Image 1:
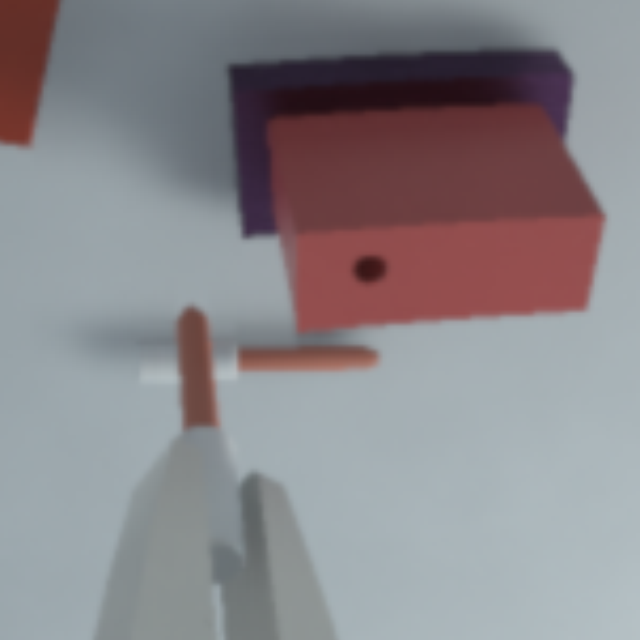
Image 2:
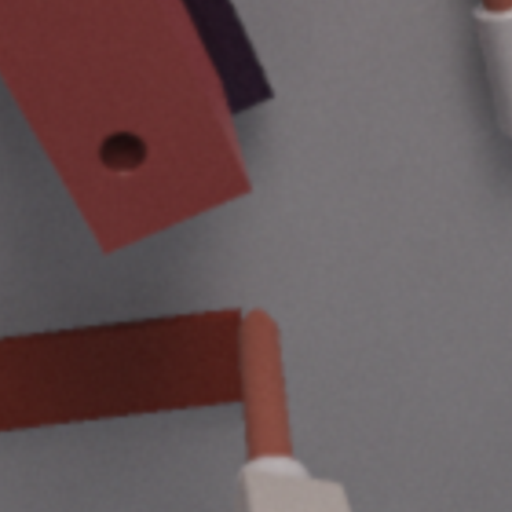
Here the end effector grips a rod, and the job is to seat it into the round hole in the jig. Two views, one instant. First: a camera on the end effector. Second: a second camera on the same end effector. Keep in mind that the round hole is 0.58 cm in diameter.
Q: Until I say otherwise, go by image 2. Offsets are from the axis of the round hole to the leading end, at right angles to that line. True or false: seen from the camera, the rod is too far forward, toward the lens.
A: False

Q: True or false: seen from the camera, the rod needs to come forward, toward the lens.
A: True

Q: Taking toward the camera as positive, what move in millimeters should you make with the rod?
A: 27.7 mm

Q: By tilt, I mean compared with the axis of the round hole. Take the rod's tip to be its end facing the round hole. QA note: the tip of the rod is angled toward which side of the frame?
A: Right

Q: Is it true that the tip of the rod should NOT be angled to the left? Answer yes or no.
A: no

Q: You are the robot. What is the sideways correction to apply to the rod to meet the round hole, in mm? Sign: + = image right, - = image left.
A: -12.8 mm
